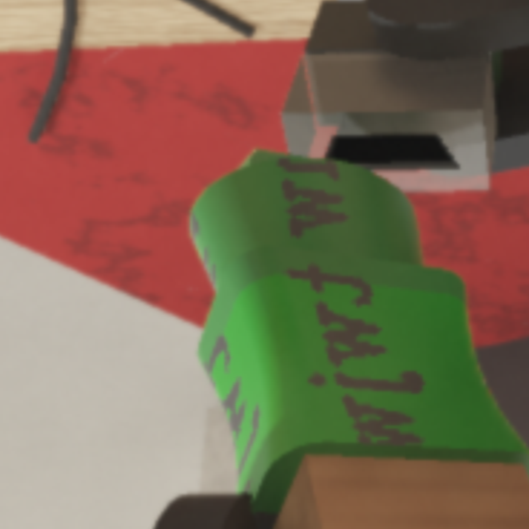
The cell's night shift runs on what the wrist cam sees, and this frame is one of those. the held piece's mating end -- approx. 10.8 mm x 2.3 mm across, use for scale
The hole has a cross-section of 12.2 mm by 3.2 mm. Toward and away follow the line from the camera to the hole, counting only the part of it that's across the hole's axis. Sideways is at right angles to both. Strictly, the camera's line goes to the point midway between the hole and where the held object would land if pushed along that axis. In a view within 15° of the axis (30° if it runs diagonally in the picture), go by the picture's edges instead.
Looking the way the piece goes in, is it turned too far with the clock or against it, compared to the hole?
With it
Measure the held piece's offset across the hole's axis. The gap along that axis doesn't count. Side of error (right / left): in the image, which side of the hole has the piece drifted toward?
Left
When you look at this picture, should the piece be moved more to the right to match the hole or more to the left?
right
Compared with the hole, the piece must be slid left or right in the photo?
Right
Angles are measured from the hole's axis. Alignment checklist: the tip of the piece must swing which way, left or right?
right
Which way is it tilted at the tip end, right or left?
left
